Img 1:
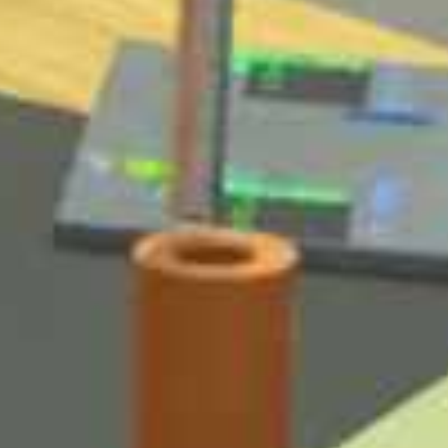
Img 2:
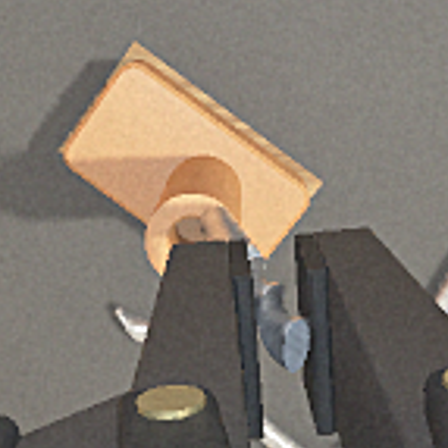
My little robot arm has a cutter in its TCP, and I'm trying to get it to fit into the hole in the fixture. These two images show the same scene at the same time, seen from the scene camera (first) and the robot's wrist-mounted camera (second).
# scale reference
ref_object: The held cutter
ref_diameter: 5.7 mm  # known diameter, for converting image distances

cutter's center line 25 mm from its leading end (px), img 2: x=237, y=255
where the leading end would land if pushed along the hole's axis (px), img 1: x=193, y=236
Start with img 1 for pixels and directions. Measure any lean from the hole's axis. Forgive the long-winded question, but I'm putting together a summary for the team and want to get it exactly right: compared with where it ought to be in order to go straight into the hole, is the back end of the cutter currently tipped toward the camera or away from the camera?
Away
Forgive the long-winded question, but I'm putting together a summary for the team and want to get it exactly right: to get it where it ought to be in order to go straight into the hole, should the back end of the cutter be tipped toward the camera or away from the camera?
Toward
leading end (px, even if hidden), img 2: x=216, y=222
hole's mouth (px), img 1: x=215, y=252
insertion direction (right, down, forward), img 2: [0.11, -0.26, 0.96]
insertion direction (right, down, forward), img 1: [-0.01, 0.93, 0.36]
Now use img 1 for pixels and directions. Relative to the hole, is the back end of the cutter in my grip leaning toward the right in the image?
Yes
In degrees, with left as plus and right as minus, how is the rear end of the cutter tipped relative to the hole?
-2°
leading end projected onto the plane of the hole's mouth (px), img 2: x=216, y=219
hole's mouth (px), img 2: x=192, y=241
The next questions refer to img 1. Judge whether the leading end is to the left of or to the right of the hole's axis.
left
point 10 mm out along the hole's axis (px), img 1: x=217, y=155
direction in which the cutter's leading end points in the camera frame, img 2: [-0.03, -0.25, 0.97]
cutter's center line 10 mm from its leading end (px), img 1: x=199, y=117
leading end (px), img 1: x=193, y=217
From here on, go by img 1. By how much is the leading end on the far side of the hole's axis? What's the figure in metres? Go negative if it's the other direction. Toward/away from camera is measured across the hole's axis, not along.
+0.005
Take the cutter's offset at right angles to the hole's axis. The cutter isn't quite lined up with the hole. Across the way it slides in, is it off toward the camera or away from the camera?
away
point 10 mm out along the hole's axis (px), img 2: x=189, y=254
